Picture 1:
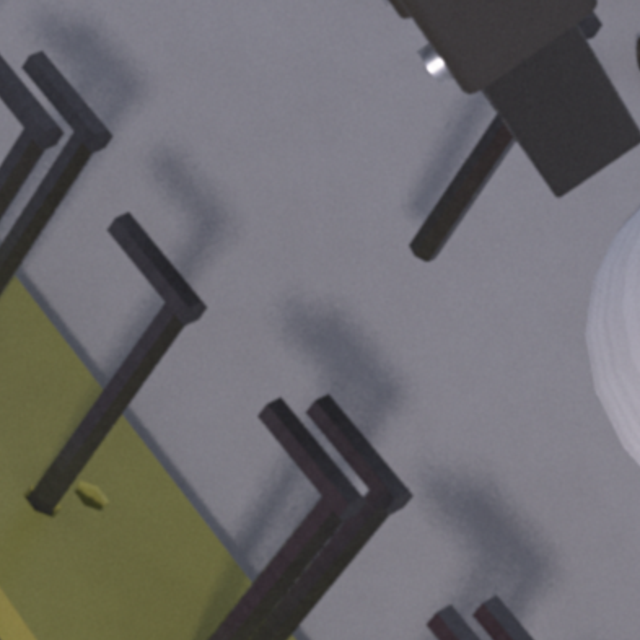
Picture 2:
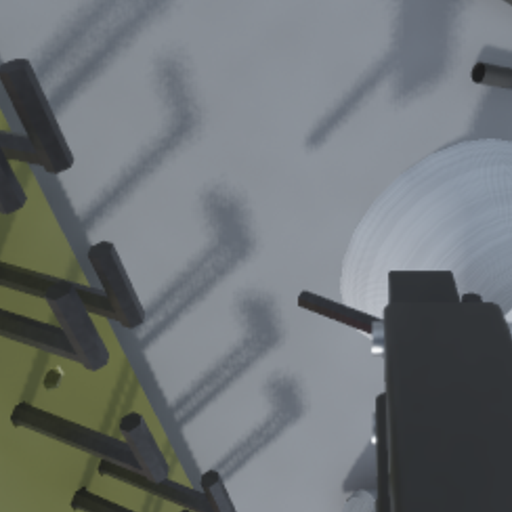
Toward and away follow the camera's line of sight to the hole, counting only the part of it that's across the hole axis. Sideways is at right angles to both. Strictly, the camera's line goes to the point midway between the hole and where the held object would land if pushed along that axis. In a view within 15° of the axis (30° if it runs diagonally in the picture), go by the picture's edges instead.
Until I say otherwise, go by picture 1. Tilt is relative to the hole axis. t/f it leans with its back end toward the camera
true

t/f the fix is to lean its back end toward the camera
false

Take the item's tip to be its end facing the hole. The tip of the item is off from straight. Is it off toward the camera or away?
away

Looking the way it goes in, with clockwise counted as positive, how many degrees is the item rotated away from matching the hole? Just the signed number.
+18

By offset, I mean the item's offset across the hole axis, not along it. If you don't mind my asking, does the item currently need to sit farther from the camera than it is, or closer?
closer

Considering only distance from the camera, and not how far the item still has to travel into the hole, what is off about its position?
It is too far from the camera

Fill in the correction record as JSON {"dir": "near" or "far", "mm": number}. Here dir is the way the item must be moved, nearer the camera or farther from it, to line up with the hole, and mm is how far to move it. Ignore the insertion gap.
{"dir": "near", "mm": 31}

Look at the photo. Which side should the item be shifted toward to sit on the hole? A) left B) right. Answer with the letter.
A

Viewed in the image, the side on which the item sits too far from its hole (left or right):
Right

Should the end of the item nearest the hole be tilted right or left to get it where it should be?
left

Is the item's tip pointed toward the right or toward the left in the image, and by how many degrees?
Toward the right, 3°
